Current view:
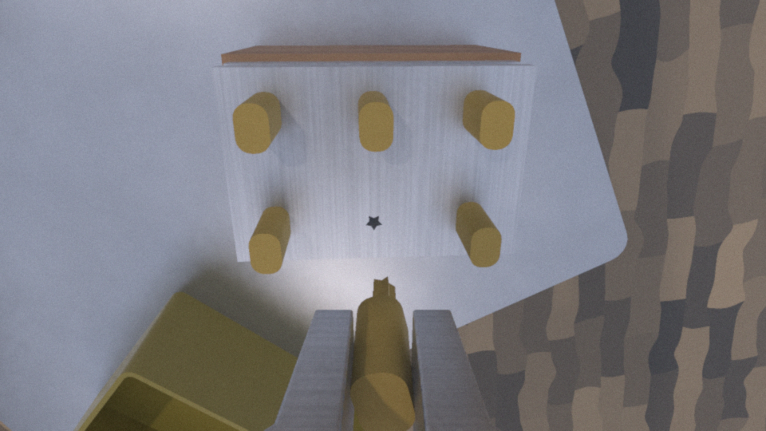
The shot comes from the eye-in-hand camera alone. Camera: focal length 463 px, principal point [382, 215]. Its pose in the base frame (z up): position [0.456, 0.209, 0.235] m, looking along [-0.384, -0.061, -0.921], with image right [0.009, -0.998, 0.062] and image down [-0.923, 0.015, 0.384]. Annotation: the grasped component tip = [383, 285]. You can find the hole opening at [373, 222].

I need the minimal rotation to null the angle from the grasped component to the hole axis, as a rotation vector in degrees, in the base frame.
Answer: [4, 1, 0]
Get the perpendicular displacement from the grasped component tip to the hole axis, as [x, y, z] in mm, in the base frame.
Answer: [-7.3, -0.2, 0.0]
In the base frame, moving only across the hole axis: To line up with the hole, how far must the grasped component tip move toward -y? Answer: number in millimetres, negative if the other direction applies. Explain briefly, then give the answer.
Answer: Move to the right ≈ -0.5 mm, along [0.11, -0.99, 0.00]
Move away from the viewer ≈ 7.2 mm, along [-0.99, -0.11, 0.00]
y: -0.5 × -0.99 + 7.2 × -0.11 = -0.3 mm
So: 0.3
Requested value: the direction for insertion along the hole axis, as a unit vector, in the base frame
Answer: [0.00, 0.00, -1.00]
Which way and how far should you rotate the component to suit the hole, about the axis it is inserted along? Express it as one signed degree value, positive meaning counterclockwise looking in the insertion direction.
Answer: -13°
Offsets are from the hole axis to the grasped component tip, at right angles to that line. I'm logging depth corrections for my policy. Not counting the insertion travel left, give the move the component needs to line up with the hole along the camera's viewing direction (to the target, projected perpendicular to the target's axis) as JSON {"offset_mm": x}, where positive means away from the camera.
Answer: {"offset_mm": 7.2}
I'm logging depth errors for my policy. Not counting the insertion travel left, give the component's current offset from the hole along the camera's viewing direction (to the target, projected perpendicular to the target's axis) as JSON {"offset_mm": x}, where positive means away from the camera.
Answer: {"offset_mm": -7.2}
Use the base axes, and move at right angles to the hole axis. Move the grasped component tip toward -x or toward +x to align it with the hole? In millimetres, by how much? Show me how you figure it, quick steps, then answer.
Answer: Move to the right ≈ -0.5 mm, along [0.11, -0.99, 0.00]
Move away from the viewer ≈ 7.2 mm, along [-0.99, -0.11, 0.00]
x: -0.5 × 0.11 + 7.2 × -0.99 = -7.2 mm
So: 7.2 mm -x
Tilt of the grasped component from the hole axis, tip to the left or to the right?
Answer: Right
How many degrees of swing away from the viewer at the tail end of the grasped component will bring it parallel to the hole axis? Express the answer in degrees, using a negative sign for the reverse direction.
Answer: -1
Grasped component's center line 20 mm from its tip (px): [383, 339]
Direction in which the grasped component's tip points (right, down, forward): [0.00, -0.40, 0.92]
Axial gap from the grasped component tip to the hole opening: 54.4 mm
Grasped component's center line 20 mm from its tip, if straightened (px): [389, 338]
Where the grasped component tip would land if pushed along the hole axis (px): [373, 203]
